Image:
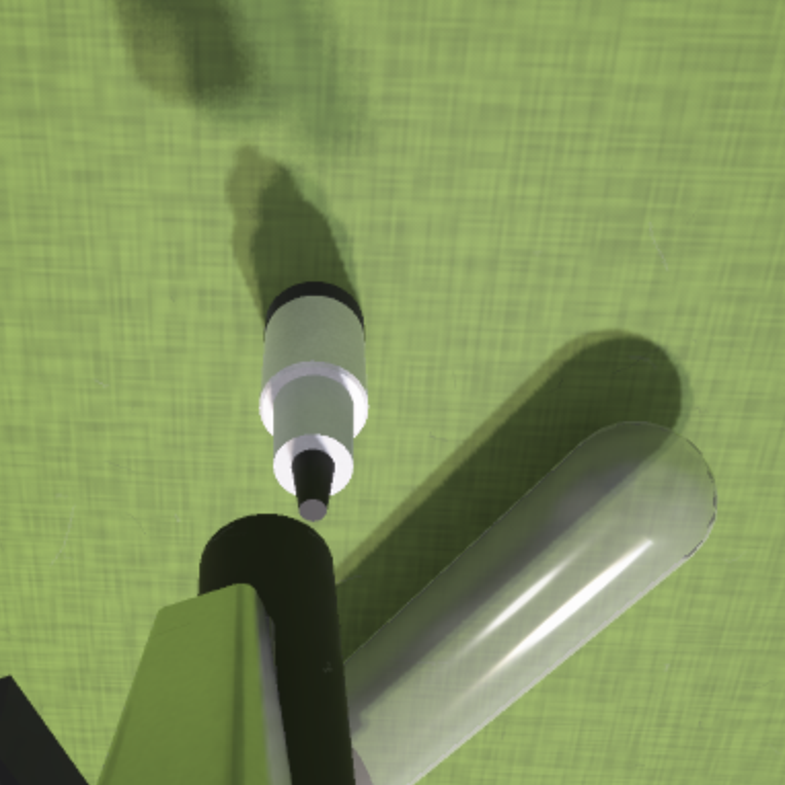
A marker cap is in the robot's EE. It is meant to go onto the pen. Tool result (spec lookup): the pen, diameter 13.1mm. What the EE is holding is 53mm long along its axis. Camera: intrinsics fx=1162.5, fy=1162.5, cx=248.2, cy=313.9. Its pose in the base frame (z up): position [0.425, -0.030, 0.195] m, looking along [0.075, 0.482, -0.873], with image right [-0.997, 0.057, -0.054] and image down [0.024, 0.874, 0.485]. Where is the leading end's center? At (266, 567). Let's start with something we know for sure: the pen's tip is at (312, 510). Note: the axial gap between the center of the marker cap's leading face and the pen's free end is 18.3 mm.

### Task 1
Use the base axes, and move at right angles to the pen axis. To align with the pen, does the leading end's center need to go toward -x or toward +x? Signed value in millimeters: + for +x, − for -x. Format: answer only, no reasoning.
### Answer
-5

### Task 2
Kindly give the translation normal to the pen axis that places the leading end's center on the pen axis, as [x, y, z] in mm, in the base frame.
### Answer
[-5.5, 5.7, 0.0]

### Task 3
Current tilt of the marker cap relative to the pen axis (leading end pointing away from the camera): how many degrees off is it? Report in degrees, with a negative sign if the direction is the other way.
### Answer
4

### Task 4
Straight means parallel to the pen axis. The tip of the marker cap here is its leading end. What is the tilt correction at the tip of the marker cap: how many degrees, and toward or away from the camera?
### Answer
4° toward the camera

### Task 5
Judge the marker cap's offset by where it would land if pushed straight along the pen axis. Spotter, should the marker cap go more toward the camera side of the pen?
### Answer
No

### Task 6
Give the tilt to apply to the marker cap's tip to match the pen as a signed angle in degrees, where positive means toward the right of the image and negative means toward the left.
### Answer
+3°

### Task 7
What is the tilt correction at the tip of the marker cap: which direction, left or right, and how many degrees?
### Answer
Right, 3°

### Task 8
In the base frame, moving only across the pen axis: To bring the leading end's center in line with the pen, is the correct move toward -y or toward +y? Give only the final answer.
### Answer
+y

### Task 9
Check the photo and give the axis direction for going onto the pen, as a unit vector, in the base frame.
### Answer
[0.00, 0.00, -1.00]

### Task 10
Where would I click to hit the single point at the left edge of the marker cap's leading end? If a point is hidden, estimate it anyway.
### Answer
(199, 566)

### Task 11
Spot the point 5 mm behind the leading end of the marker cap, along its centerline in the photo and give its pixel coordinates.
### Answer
(266, 593)

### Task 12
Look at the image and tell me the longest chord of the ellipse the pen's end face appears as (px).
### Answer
28 px

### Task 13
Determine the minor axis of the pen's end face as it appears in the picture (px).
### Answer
22 px

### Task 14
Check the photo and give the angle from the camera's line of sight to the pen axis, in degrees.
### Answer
39°

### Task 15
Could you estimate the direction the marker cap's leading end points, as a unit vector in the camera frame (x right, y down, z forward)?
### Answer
[0.00, -0.42, 0.91]

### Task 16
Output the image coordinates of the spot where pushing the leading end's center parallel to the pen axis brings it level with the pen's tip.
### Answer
(271, 478)

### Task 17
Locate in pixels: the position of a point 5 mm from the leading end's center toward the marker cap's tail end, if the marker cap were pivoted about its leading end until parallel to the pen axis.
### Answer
(264, 595)

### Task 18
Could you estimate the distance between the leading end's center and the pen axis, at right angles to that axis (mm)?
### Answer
8 mm
